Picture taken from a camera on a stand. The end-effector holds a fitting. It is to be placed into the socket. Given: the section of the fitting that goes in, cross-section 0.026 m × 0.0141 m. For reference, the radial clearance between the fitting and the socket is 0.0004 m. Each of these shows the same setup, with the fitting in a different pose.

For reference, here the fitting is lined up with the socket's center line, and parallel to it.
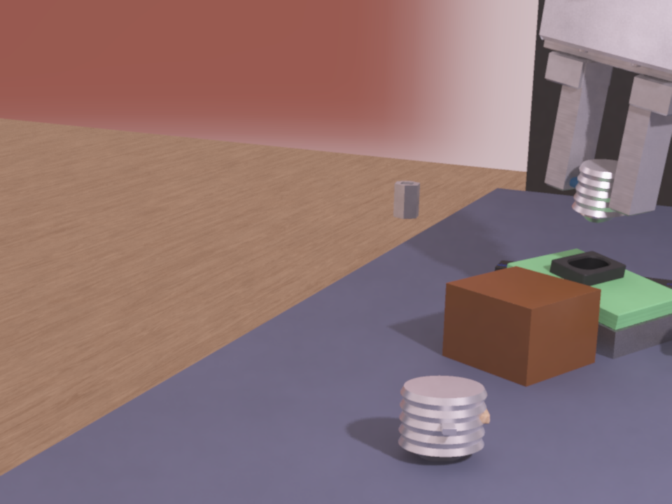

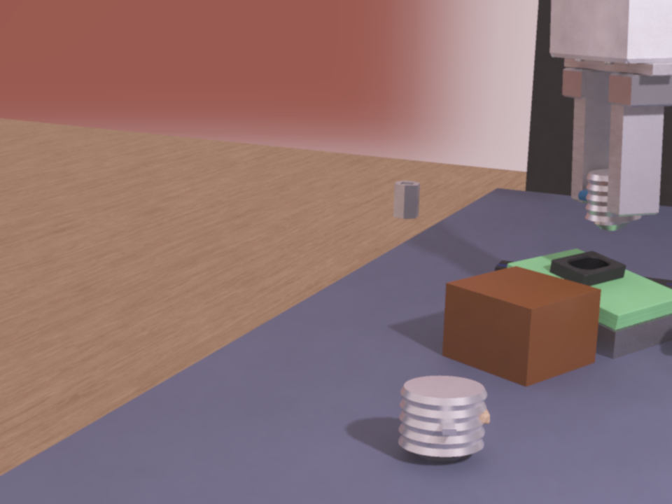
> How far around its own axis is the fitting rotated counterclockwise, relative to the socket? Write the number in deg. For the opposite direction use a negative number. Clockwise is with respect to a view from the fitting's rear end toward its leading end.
4

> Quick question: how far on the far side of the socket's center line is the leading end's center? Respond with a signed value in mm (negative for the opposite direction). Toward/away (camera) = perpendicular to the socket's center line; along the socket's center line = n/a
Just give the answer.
-7

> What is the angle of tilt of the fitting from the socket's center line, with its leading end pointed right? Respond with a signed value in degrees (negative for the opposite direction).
9

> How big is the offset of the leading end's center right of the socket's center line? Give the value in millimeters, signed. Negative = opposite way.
9

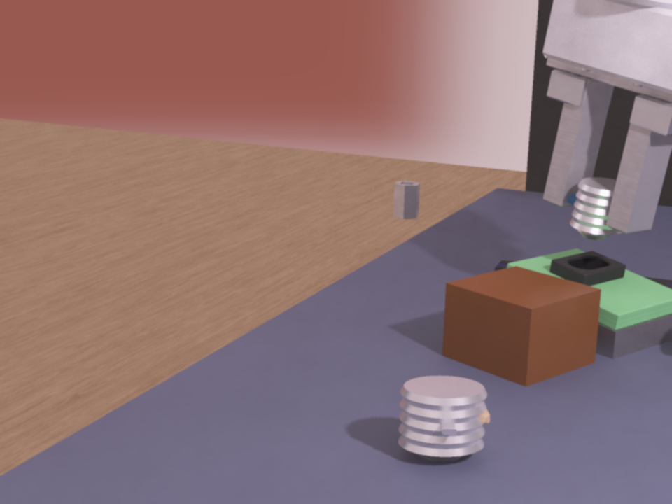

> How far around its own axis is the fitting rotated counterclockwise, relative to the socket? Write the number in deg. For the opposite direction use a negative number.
0

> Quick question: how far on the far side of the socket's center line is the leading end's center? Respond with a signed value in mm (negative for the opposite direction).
4

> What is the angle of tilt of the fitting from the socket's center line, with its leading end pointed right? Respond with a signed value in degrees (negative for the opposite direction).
-2

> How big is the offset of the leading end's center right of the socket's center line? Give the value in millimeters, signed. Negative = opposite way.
0

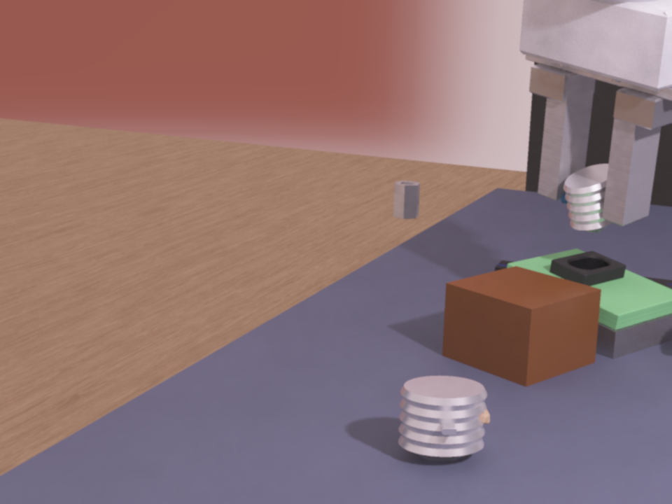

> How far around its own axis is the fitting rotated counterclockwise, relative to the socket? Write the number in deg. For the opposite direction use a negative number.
1

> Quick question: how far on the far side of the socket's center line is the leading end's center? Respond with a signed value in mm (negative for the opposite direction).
2

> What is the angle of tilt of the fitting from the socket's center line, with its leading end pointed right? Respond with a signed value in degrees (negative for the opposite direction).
19

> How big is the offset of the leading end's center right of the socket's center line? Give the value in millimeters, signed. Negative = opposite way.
2

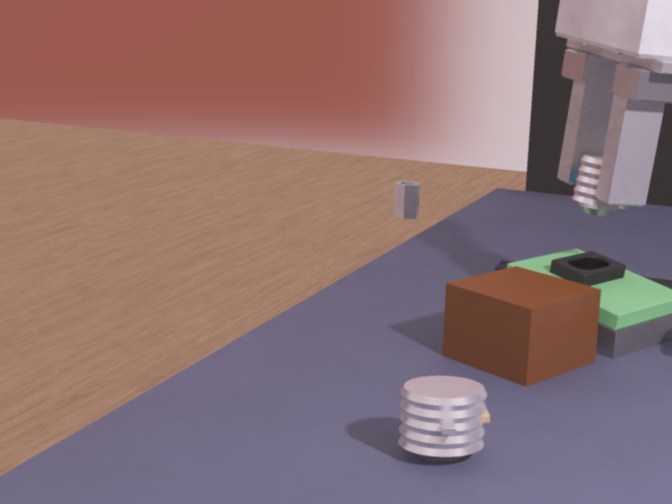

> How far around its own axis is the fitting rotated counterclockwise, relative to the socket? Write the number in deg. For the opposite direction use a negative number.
-2

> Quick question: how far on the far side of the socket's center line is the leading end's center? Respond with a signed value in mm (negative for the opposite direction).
2

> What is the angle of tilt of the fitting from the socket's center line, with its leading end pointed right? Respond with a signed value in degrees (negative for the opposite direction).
-2

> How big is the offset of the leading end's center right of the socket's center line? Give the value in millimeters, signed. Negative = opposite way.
-1
